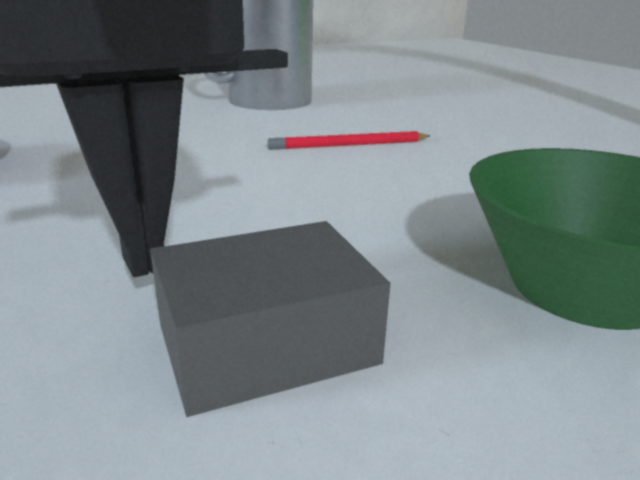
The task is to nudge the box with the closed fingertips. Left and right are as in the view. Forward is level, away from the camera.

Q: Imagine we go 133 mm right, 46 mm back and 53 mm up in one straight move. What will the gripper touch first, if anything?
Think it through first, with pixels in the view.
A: Path of the gripper's tip: (144, 263) to (530, 191)
Height above the table: 17 mm to 70 mm
After 18 mm, a finger hits the box at (165, 246).
Answer: The box
